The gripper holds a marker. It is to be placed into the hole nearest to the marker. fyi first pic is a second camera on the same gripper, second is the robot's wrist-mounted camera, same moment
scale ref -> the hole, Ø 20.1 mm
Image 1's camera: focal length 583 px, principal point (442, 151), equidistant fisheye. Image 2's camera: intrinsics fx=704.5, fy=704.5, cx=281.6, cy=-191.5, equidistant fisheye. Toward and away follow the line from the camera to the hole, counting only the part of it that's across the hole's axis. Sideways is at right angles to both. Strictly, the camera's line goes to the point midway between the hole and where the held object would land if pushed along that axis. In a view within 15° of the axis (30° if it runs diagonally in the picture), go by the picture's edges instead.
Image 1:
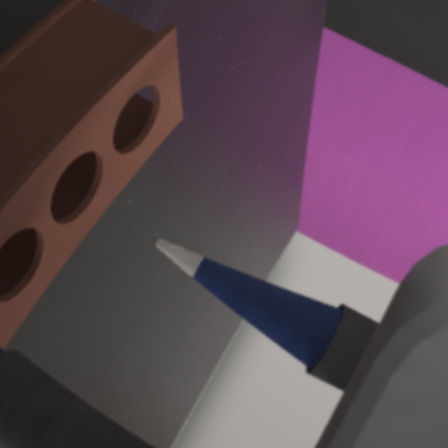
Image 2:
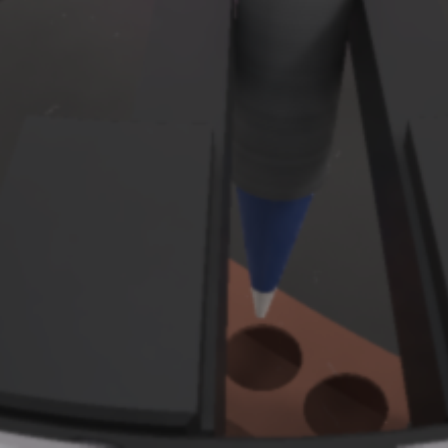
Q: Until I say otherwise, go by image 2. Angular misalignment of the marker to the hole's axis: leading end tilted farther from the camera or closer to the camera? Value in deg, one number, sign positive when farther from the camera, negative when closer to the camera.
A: -11
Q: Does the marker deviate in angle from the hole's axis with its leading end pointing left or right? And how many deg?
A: 5 degrees left
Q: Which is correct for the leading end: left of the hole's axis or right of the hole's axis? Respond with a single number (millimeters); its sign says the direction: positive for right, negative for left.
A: 0.0
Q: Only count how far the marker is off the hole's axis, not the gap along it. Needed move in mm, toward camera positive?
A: -0.9 mm
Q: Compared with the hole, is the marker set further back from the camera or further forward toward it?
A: Further forward
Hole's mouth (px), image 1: (77, 188)
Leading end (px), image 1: (157, 242)
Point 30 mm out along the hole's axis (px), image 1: (172, 249)
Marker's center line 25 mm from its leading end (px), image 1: (250, 297)
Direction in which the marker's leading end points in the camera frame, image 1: [-0.83, -0.52, -0.19]
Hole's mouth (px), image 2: (261, 356)
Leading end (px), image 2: (260, 315)
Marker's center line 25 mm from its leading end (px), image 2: (269, 240)
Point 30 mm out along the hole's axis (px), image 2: (260, 303)
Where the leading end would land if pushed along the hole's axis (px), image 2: (261, 360)
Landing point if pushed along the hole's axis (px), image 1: (75, 188)
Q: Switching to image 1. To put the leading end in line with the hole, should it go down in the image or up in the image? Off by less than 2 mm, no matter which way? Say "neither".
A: neither
